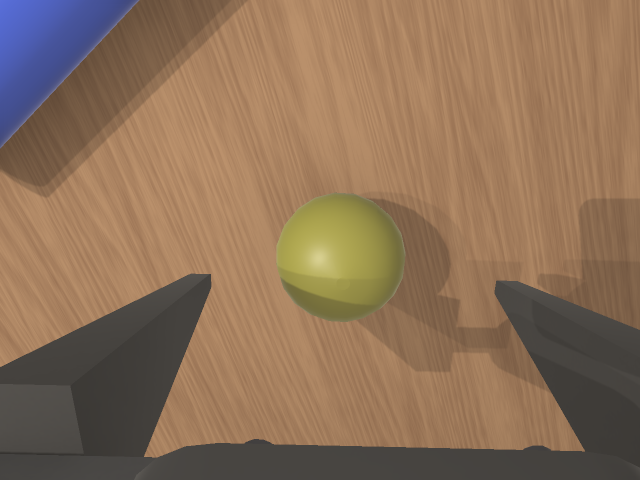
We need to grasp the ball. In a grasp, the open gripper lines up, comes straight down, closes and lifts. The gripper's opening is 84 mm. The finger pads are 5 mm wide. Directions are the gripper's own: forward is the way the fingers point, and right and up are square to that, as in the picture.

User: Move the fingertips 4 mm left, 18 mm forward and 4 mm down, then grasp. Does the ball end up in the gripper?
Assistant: Yes.

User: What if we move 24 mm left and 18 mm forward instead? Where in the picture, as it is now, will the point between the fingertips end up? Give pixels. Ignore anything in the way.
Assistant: (278, 259)

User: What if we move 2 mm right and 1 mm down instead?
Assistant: (360, 286)

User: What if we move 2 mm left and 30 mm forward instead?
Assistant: (342, 248)

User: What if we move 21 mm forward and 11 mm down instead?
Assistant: (347, 286)

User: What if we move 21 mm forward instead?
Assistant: (349, 257)

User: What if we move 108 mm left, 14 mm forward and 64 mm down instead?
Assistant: (54, 417)

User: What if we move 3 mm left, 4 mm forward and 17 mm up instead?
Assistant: (344, 224)
